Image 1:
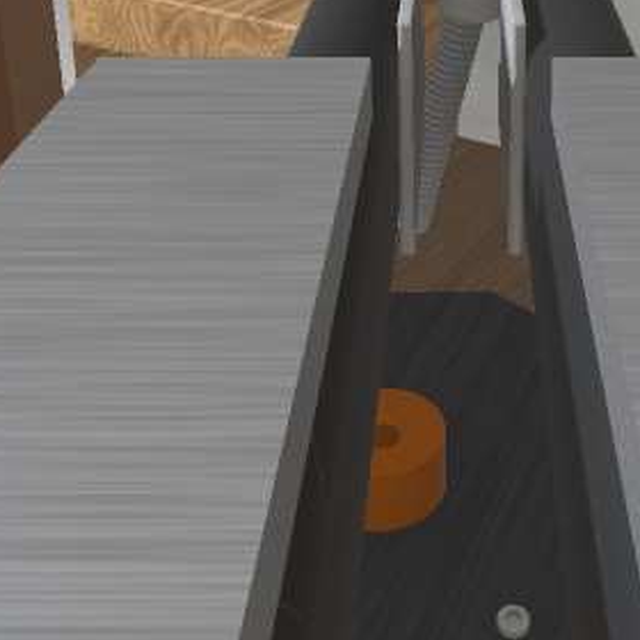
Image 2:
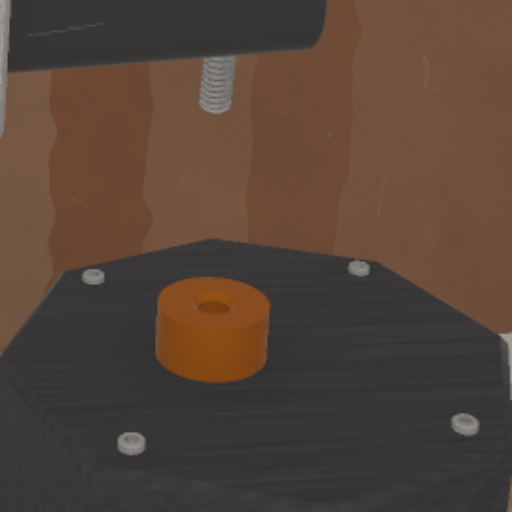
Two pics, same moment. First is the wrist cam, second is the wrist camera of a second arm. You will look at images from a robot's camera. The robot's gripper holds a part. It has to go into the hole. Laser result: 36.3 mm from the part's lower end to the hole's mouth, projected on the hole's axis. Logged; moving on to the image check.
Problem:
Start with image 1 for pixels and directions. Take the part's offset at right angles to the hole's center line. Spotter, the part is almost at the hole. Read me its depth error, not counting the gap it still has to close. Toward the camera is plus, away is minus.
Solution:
+5.6 mm
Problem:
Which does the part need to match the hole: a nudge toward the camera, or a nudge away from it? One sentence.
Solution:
It needs a nudge away from the camera.
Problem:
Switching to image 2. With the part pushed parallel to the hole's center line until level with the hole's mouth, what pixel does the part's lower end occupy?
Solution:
(201, 322)
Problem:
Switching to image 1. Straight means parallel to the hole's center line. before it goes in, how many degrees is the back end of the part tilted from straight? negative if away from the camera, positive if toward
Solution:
+6.8°
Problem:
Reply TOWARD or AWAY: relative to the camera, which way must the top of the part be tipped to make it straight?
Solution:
AWAY
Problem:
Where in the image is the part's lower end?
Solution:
(410, 221)
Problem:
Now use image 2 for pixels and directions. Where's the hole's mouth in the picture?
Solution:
(213, 302)
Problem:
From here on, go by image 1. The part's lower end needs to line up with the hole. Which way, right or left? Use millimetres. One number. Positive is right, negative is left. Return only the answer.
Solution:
-4.5
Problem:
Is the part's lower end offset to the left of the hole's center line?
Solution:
No
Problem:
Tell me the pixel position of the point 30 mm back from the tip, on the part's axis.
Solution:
(465, 14)
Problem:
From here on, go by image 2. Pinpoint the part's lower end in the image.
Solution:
(214, 104)
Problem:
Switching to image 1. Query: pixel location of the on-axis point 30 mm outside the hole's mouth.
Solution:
(376, 243)
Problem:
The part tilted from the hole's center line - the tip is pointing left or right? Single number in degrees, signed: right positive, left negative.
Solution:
-12.9
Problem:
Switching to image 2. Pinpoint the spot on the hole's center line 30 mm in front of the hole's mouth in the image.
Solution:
(224, 129)
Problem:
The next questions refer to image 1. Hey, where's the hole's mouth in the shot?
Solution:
(380, 430)
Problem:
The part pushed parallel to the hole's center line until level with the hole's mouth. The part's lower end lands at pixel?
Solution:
(413, 456)
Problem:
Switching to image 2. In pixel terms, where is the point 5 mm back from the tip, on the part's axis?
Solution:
(217, 76)
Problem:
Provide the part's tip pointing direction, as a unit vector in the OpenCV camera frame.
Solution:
[-0.09, 0.89, 0.45]
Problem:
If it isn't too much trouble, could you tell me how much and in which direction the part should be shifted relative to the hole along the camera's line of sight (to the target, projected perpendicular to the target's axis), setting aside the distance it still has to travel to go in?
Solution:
6.9 mm away from the camera
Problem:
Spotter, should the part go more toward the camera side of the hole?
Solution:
No
